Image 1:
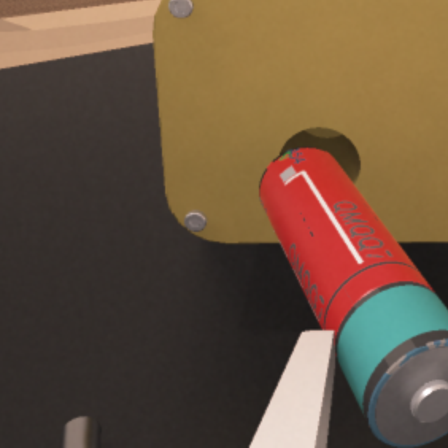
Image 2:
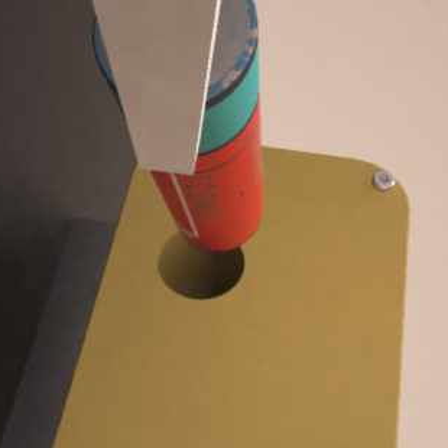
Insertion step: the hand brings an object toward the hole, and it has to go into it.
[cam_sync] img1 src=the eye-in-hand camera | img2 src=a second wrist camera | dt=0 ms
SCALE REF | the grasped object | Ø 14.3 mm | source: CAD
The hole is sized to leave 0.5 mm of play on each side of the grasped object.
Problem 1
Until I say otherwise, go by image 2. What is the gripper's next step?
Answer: Swing the object's rear end 6° right and 20° to the far side, pivoting on its leading end. Shift the object 2.6 mm left and 2.2 mm to the near side. Then slide it straight in.
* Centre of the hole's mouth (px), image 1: (319, 165)
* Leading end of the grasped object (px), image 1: (300, 183)
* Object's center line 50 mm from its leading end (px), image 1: (430, 396)
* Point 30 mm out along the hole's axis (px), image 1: (308, 254)
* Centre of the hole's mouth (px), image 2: (200, 261)
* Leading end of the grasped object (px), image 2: (218, 209)
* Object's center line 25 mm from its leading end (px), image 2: (202, 145)
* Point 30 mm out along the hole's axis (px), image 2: (202, 137)
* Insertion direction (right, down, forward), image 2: [0.01, 0.44, 0.90]
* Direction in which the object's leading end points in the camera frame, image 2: [0.12, 0.10, 0.99]
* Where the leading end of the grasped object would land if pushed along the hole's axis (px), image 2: (216, 251)
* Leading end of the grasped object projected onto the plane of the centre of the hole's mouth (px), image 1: (305, 154)
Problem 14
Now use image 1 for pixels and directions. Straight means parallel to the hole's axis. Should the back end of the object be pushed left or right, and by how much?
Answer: Left, 21°
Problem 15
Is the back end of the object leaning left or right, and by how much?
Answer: Right, 21°
